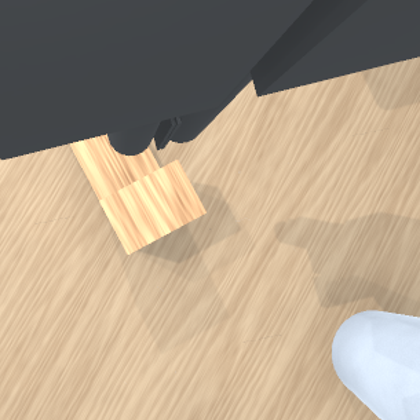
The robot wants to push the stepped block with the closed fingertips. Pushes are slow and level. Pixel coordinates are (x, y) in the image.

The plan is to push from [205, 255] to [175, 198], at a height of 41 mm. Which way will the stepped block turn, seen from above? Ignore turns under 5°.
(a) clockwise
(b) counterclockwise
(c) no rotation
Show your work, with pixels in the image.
In the image, it goes mostly up.
The center of mass is at [138, 196].
The push's line passes right of the center of mass.
Pushing up, right of the center of mass, turns it counterclockwise.
Answer: b
